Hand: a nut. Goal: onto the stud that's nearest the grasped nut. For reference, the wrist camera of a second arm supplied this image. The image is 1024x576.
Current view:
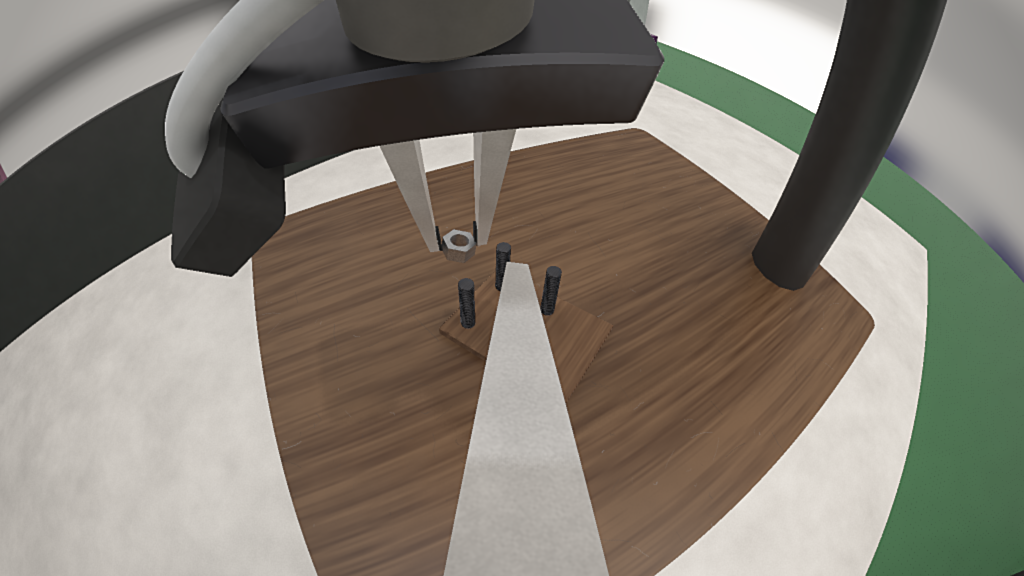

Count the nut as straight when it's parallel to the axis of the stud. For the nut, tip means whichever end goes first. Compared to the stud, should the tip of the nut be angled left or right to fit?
Right.

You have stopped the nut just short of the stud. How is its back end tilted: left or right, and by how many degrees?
Right, 9.2°

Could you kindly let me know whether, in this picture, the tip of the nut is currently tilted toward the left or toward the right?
The tip is tilted toward the left.

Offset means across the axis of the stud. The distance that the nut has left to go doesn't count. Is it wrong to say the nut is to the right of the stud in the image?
Yes

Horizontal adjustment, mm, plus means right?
3.6 mm

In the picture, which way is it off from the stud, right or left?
left
